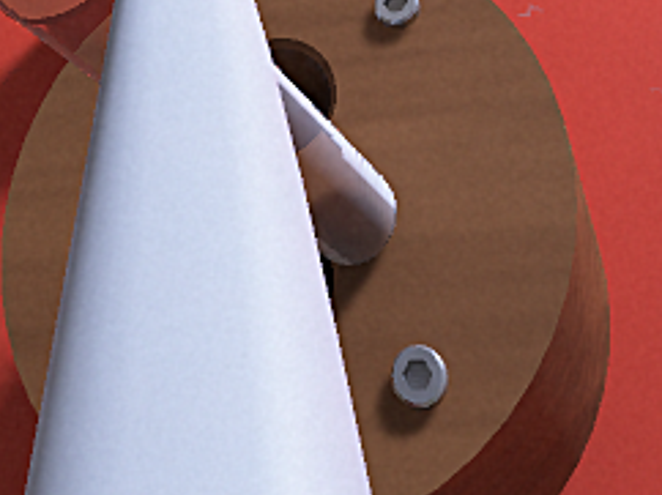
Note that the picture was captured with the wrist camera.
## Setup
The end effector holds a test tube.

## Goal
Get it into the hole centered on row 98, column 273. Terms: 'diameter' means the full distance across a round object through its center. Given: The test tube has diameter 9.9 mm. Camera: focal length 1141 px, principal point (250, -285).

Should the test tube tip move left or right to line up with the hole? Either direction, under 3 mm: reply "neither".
left

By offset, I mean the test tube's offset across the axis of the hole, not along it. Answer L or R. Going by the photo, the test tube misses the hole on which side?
R

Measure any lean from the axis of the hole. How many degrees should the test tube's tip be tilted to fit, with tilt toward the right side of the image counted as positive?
-4°

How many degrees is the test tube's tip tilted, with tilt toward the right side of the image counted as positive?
4°

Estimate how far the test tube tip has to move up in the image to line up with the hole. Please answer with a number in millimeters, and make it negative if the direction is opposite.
14.4

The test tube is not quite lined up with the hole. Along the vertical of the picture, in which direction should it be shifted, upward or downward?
Upward
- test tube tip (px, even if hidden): (353, 216)
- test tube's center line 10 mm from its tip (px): (322, 189)
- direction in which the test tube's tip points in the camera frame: [0.36, 0.59, 0.72]
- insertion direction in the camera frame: [0.30, 0.66, 0.69]

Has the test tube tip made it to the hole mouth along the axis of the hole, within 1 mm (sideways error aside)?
yes
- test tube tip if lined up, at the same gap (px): (271, 96)
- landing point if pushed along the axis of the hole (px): (354, 218)
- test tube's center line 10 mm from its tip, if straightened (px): (328, 180)
